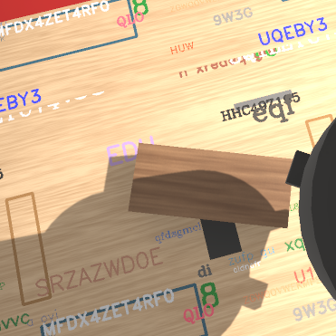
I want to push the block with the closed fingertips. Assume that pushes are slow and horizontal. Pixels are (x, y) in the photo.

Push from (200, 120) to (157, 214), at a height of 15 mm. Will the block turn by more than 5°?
Yes
